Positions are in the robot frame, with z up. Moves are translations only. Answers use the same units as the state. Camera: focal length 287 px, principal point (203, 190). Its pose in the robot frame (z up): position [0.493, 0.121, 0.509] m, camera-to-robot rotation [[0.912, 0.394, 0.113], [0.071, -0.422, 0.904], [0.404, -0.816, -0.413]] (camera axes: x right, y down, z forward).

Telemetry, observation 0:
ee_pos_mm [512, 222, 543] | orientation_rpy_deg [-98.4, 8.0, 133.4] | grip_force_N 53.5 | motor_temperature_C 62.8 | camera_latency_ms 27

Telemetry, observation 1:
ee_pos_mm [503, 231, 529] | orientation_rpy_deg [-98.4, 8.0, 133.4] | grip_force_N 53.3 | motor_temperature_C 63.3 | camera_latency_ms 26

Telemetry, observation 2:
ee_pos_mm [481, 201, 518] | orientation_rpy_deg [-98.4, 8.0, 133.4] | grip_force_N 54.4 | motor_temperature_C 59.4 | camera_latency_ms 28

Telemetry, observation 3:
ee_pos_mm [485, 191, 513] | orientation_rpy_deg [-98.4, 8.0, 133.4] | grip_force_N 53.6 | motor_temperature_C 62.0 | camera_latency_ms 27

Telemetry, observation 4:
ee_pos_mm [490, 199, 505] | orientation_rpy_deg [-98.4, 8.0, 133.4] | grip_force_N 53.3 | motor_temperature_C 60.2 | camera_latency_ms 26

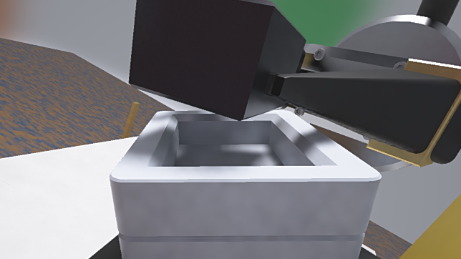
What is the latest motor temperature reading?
60.2 C

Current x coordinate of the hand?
490 mm

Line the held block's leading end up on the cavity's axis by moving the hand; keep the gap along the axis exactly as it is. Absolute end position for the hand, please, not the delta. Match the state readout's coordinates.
[493, 193, 506]

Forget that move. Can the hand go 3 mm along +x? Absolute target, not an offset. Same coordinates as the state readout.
[493, 199, 505]
